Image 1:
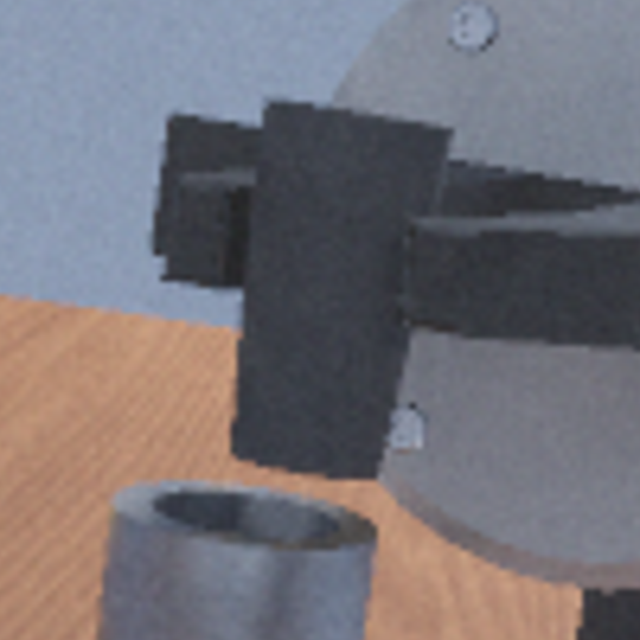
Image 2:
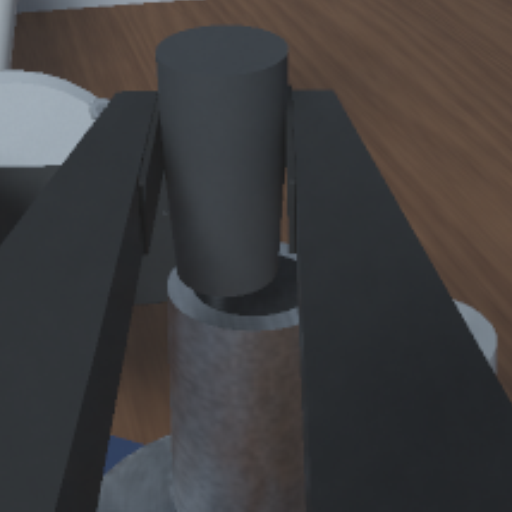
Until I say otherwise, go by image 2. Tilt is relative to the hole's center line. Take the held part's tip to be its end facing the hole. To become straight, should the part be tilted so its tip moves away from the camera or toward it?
It should be tilted so its tip moves toward the camera.

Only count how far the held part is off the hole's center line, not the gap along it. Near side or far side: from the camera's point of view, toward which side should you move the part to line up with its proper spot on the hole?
Far side

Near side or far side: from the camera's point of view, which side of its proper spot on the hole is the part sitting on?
Near side

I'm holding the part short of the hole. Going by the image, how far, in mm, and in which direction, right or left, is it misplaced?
2.6 mm, left

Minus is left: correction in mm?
2.6 mm

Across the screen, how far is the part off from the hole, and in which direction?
2.6 mm to the left
